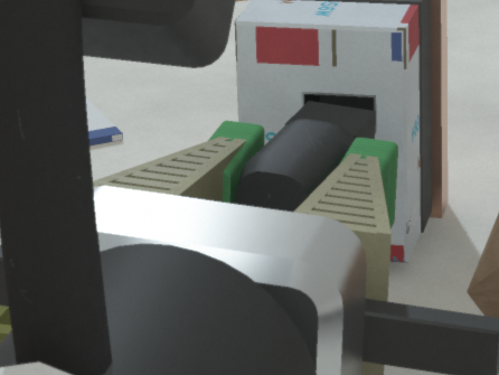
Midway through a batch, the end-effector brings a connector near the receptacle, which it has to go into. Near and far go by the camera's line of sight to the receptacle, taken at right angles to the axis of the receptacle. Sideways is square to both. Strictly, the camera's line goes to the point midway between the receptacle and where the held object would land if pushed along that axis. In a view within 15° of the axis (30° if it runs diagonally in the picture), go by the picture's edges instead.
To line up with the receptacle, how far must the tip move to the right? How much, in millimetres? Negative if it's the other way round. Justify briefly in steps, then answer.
Tip at (341, 132), receptacle at (339, 122)
Gap along the axis ≈ 3.4 mm
Pushed straight in, it lands at (344, 127)
Its miss has a component of 6.5 px to the right
Scale that way ≈ 4.41 px/mm
Offset = 6.5 / 4.41 = 1.5 mm
Answer: -1.5

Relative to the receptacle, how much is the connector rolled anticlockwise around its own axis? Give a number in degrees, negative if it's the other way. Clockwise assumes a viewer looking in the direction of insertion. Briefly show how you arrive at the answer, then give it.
Across its tip, its midline runs from (307, 127) to (375, 138)
Matched to the receptacle, that would run from (307, 129) to (375, 136)
So it's rolled about 4° clockwise
Answer: -4

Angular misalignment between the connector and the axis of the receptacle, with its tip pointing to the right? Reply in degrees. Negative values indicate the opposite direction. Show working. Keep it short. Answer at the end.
Tip at (341, 132)
30 mm back along its center line: (299, 177)
If it were straight, that would be at (313, 183)
The difference has a component of 14.9 px to the left
At about 4.74 px/mm, that's 14.9 / 4.74 = 3.1 mm
Its tail end leans asin(3.1 / 30) = 6° that way, so its tip points to the right
Answer: +6
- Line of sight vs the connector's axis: 26 degrees
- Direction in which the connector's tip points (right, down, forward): [0.32, -0.25, 0.91]
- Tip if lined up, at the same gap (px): (336, 128)
